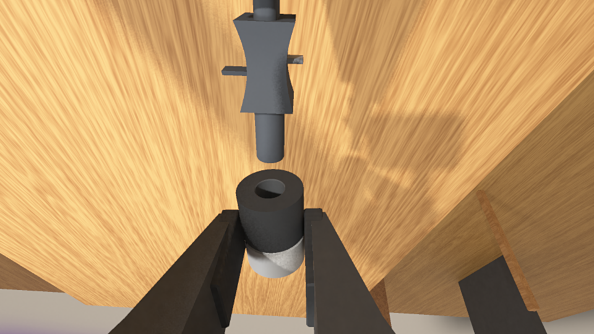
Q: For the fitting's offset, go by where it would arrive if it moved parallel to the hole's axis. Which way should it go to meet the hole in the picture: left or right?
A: Left
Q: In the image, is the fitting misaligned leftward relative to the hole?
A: No
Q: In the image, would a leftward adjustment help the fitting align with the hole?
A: Yes
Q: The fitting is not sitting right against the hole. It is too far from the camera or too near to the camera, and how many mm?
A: Too far from the camera, by 1 mm.
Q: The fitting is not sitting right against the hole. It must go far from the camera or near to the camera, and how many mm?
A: Near to the camera, by 1 mm.
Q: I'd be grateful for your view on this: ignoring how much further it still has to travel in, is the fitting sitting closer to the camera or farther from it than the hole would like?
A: farther
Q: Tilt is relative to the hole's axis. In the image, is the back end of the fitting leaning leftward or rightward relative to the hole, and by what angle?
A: Rightward, 4°
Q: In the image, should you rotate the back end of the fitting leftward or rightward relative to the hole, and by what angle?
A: Leftward, 4°
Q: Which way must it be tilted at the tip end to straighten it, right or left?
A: right
